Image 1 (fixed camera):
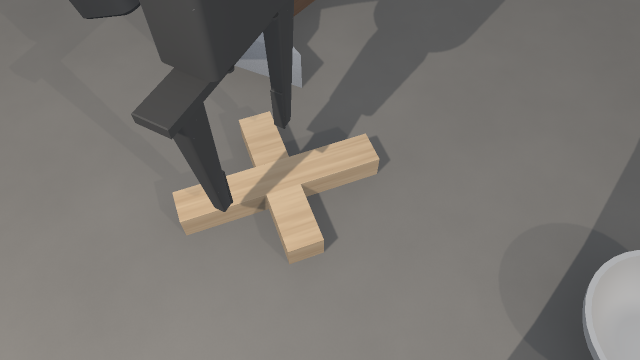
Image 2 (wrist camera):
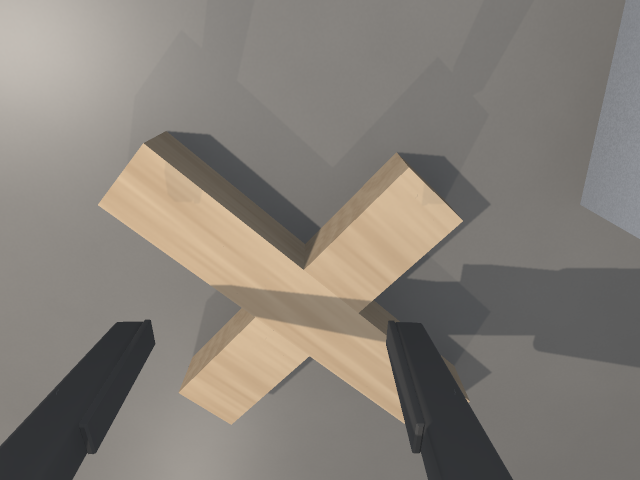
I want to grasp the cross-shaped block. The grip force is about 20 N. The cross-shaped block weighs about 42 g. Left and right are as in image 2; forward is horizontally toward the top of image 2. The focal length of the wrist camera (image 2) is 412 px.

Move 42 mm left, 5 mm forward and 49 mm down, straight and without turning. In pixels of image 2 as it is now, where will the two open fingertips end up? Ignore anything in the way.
(76, 229) and (240, 230)

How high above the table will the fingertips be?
-13 mm

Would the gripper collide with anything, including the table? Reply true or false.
true

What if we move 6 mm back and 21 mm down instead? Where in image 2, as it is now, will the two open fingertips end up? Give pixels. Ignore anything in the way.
(183, 304) and (373, 305)

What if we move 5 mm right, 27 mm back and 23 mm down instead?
(209, 355) and (383, 356)

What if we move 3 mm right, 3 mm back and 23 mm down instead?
(194, 292) and (384, 293)
